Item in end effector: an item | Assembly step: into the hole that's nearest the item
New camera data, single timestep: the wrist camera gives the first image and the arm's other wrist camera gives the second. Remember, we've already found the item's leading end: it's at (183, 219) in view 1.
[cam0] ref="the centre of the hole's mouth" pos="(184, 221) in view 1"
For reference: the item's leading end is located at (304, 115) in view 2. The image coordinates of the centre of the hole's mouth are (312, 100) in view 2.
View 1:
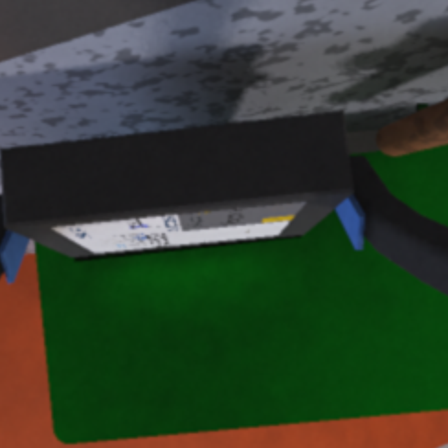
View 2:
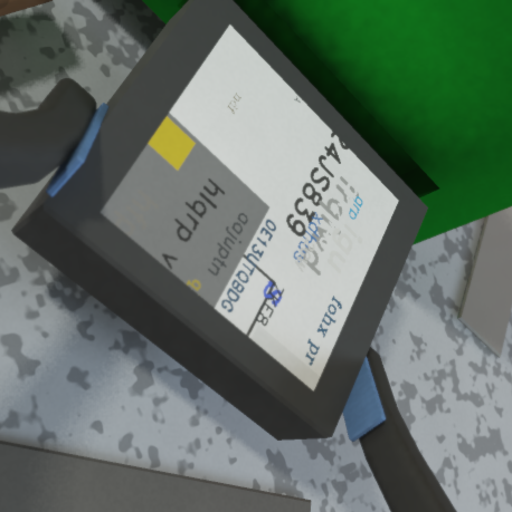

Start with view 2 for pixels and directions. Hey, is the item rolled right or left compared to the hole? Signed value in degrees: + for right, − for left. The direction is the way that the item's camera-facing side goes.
1

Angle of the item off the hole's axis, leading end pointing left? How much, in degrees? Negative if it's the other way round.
-1

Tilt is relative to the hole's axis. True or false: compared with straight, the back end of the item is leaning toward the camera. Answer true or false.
false

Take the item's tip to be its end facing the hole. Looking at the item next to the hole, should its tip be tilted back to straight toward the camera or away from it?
Its tip should be tilted back away from the camera.
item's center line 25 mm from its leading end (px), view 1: (179, 200)
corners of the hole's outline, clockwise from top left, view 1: (69, 206), (295, 180), (302, 237), (74, 262)
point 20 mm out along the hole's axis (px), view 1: (182, 213)
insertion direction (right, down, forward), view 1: [0.07, 0.03, 1.00]
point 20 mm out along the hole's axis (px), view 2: (275, 169)
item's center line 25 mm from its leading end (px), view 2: (250, 210)
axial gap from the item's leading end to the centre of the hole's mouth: 4.4 mm
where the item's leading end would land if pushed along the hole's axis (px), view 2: (312, 100)
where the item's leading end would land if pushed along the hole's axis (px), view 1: (183, 220)

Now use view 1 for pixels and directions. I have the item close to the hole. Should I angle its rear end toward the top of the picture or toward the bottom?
Bottom

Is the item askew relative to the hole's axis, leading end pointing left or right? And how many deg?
1° right
